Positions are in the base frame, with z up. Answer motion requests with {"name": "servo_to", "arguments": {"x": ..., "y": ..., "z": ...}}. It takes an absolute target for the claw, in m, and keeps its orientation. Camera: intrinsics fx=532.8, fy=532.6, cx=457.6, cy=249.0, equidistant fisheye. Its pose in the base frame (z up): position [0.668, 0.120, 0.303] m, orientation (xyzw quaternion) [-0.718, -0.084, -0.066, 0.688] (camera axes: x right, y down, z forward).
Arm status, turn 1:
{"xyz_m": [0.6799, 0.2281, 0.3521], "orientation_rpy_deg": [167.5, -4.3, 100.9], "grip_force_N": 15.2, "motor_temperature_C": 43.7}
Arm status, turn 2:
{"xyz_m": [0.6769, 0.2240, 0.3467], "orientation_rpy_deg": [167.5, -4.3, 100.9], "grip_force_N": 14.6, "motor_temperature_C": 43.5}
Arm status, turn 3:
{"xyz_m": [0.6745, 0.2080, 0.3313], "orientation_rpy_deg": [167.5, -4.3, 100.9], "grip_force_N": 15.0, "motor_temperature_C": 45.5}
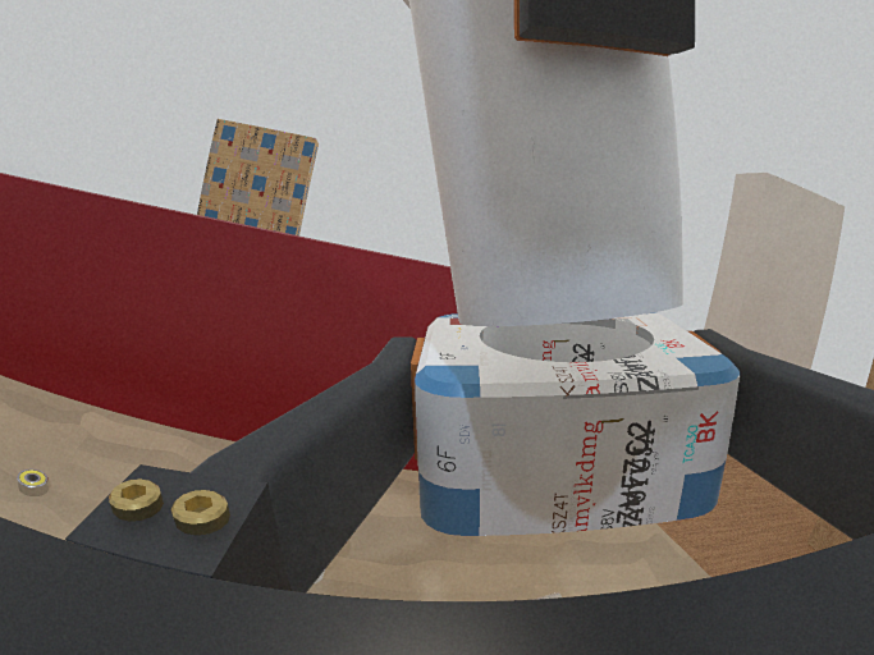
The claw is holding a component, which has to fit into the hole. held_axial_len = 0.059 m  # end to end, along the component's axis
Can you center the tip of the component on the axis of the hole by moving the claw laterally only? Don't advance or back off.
{"name": "servo_to", "arguments": {"x": 0.6788, "y": 0.2383, "z": 0.3345}}
